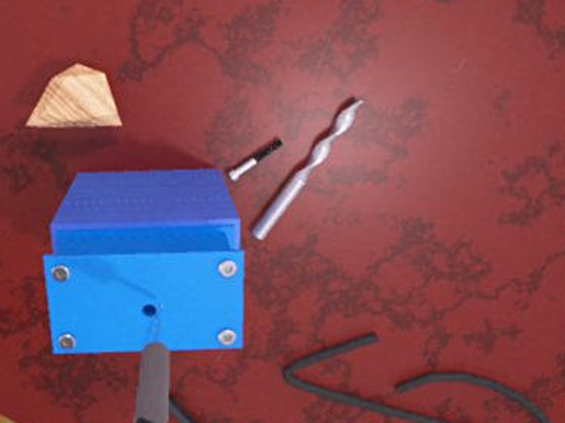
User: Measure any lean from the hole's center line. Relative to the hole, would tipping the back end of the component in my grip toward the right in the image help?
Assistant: Yes

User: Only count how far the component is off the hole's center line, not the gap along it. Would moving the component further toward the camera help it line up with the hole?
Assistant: No

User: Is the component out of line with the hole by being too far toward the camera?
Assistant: Yes

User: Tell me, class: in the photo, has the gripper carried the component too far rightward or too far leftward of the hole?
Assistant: It has carried it too far rightward.

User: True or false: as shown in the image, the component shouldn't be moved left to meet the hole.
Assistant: False

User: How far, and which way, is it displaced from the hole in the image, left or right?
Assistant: 4 mm right

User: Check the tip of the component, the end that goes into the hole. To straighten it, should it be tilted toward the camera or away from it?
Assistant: Toward the camera

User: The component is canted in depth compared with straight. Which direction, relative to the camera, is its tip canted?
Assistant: Away from the camera
